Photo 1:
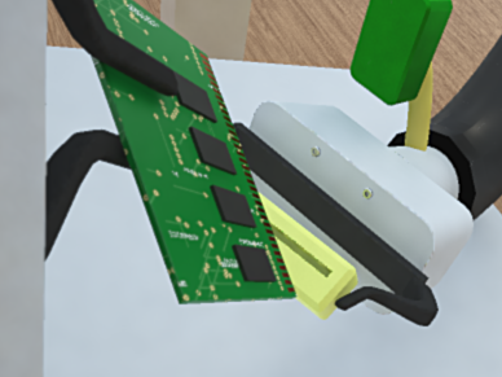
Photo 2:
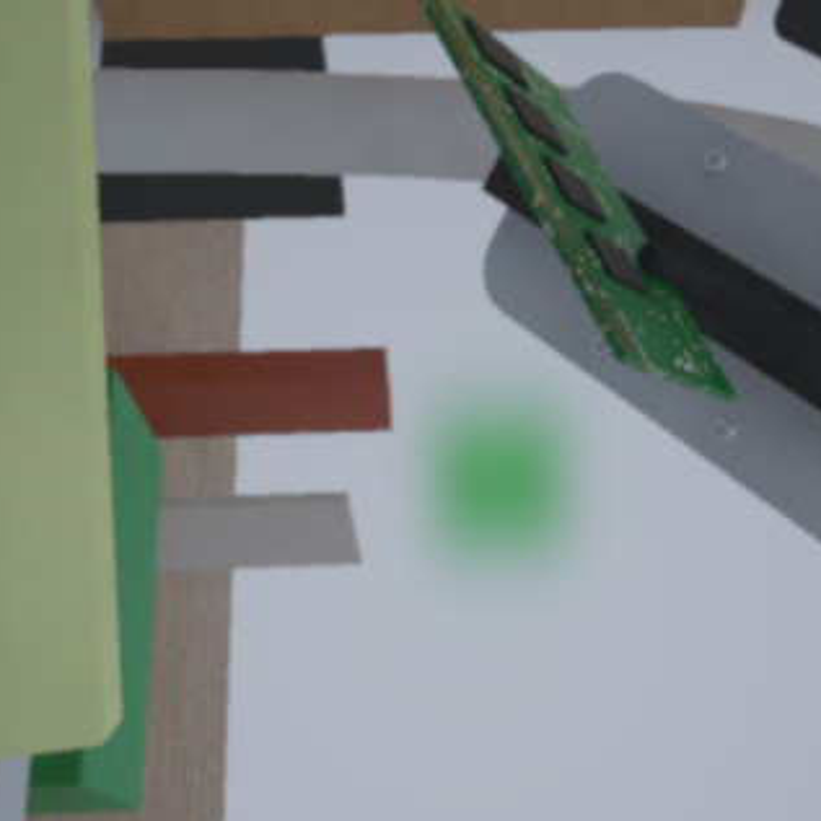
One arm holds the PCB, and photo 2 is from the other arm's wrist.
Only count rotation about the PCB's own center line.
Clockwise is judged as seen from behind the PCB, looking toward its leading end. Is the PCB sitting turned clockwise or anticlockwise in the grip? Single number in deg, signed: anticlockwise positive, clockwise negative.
23
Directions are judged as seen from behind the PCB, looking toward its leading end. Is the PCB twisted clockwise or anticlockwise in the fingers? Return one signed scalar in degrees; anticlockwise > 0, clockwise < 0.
23
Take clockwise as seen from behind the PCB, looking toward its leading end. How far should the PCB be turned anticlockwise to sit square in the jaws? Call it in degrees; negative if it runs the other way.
-23
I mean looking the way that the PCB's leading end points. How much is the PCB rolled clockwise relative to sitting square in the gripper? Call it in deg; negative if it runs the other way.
-23
